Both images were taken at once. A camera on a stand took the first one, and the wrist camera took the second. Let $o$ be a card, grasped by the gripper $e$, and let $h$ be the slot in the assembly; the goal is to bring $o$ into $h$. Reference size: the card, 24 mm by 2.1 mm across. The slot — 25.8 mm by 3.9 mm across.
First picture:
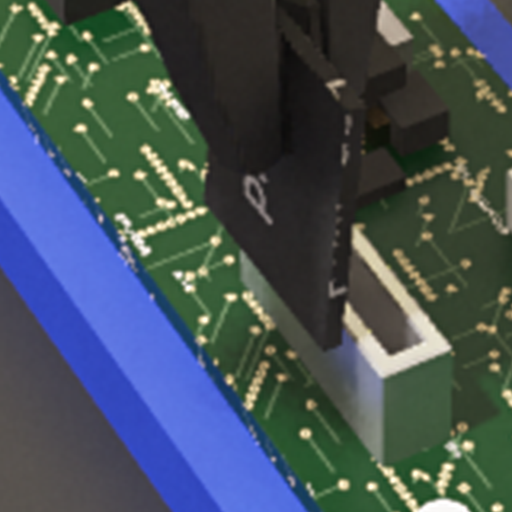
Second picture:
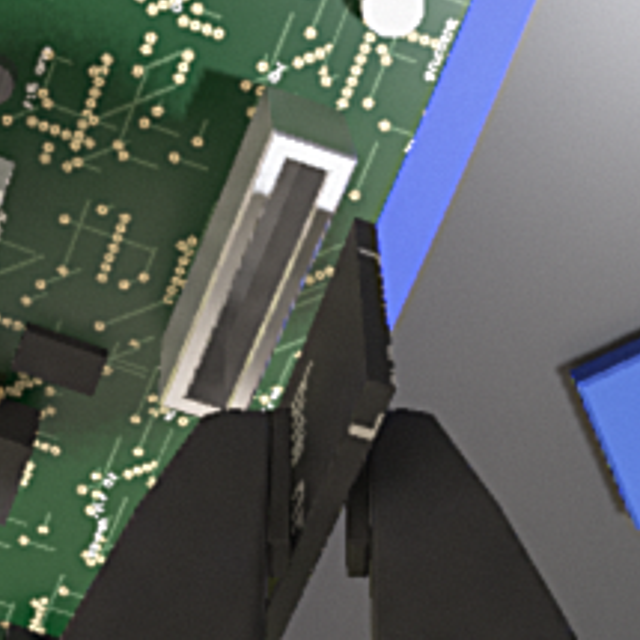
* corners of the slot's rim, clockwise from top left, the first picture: (265, 192), (299, 179), (424, 340), (389, 354)
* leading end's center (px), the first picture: (271, 274)
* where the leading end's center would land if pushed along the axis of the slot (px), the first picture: (271, 276)
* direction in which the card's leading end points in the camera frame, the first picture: [-0.10, 0.70, 0.71]
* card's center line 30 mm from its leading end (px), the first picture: (291, 48)
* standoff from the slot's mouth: 0 mm
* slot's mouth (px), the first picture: (343, 265)
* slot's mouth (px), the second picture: (255, 289)
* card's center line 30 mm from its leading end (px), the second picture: (320, 508)
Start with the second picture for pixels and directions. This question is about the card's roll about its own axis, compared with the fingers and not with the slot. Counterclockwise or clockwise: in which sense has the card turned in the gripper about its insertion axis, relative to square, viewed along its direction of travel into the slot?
Clockwise
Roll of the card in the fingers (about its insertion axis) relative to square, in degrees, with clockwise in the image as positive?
20°
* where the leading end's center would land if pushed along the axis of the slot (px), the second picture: (319, 331)
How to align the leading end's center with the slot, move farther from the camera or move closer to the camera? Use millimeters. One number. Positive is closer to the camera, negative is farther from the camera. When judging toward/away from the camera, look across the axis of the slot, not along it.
5
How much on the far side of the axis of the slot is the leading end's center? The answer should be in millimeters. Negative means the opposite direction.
5
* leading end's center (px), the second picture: (319, 333)
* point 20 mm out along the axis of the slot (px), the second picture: (265, 400)
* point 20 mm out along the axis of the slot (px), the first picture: (341, 122)
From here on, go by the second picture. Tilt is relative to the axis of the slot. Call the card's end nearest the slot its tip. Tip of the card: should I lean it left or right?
Left.
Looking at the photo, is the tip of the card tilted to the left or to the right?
To the right.
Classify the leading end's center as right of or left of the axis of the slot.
right
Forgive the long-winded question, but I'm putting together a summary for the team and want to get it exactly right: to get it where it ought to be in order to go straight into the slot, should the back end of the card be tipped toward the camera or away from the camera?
Away
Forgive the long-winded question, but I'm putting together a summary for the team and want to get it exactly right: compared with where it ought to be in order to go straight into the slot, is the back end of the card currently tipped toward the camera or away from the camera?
Toward
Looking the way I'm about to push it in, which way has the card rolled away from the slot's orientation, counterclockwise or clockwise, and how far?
Counterclockwise, 2°.
